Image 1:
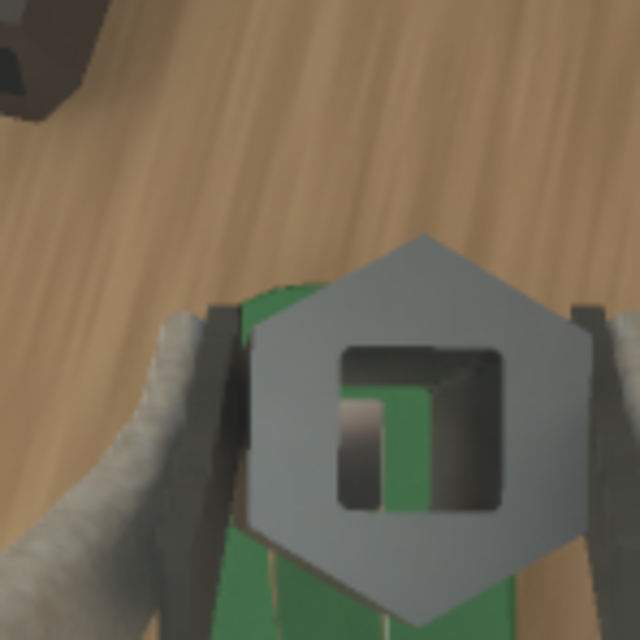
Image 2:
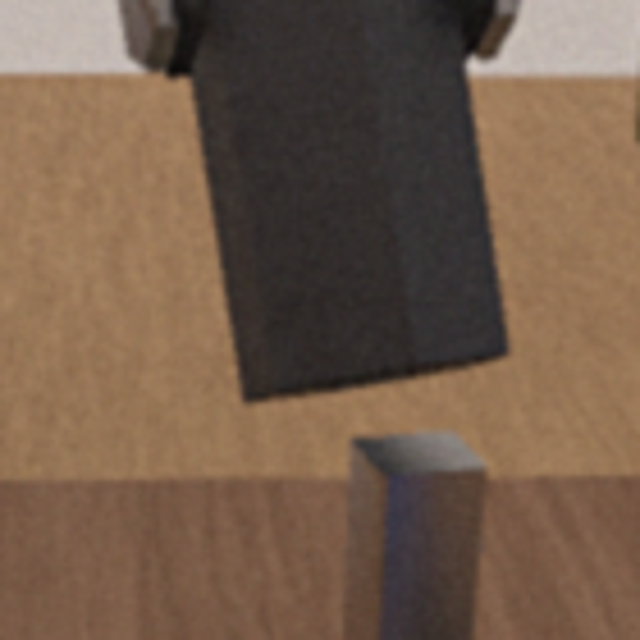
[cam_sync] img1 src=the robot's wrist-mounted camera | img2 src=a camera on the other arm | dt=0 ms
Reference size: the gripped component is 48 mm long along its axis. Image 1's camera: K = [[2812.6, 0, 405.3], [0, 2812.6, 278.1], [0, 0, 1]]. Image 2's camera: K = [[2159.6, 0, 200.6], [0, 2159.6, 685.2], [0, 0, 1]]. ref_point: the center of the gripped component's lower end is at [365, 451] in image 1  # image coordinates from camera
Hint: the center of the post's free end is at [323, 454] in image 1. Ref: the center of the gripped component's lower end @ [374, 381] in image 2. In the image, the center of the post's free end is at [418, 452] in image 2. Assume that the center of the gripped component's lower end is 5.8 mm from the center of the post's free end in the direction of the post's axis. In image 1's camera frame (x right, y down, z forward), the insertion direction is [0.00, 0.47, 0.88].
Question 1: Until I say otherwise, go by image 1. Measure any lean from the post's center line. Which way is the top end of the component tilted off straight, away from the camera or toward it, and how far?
Toward the camera, 23 degrees
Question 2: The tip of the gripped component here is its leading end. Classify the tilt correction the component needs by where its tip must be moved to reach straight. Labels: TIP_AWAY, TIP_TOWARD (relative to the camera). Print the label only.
TIP_TOWARD
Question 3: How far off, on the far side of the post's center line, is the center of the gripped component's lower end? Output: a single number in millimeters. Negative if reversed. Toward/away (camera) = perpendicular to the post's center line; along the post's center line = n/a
-2.5
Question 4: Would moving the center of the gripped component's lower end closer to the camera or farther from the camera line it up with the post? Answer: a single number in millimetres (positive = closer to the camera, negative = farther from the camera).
-2.5
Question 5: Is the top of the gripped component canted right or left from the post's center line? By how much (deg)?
Right, 4°
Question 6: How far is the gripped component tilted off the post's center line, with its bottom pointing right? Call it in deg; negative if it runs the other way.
-4
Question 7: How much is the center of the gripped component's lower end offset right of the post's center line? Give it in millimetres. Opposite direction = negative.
3.3
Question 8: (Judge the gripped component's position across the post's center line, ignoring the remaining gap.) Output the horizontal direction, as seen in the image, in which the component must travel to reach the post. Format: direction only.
left
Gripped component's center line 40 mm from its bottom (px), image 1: [410, 433]
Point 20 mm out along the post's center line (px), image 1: [315, 340]
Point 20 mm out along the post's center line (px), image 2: [431, 220]
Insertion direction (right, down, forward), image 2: [-0.01, 0.90, 0.44]
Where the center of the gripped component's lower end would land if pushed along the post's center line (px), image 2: [371, 446]
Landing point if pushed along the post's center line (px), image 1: [366, 481]
